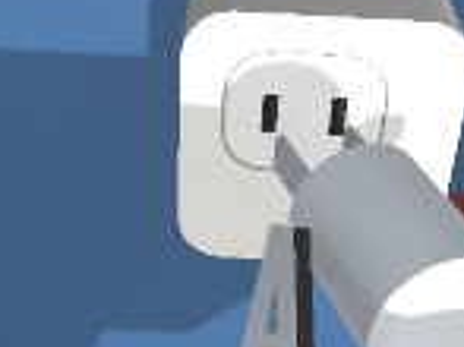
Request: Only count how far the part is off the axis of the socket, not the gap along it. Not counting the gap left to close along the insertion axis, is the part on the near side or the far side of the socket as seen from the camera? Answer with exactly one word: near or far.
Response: near

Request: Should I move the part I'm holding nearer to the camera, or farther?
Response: I should move it farther.

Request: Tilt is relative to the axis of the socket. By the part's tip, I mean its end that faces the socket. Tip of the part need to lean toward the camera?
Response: No

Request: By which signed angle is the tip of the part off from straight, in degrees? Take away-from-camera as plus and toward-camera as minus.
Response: -5°

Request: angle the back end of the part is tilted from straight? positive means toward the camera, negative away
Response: -5°

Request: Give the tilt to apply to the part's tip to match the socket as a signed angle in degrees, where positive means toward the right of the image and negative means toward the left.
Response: +19°

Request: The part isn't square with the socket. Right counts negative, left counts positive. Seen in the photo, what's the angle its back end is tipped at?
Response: -19°

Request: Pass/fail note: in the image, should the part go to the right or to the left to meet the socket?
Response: To the left

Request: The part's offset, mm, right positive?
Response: 1.0 mm

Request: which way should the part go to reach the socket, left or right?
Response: left
